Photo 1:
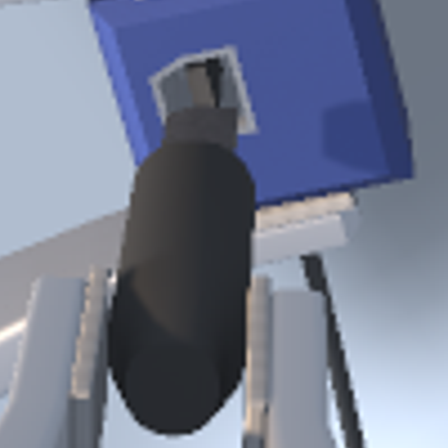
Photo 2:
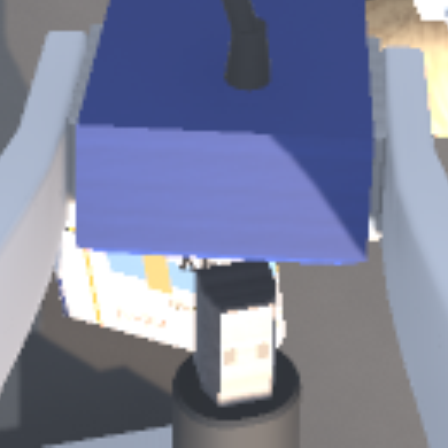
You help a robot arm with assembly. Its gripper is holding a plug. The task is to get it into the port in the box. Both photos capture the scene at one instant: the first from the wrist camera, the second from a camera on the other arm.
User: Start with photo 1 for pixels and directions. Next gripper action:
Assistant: Turn the plug 17 deg counterclockwise, as seen from its rear end. Then push it straight in.
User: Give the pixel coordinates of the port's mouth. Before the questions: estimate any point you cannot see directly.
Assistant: x=201, y=98
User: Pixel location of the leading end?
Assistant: x=200, y=139
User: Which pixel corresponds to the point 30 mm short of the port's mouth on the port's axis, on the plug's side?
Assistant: x=185, y=257
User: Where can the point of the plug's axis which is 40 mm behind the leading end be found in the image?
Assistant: x=172, y=380
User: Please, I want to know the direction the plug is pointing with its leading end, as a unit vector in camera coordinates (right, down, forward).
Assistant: [0.04, -0.28, 0.96]
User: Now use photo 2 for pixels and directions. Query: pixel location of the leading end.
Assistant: x=239, y=283
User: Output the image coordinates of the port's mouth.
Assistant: x=242, y=213
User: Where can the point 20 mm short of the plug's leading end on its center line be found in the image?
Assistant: x=235, y=440
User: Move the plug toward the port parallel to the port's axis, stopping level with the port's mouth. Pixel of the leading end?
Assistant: x=242, y=211
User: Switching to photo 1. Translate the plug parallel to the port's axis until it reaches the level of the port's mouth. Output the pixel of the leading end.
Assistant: x=205, y=97
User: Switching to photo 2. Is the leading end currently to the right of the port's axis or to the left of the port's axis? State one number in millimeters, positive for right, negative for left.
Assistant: 0
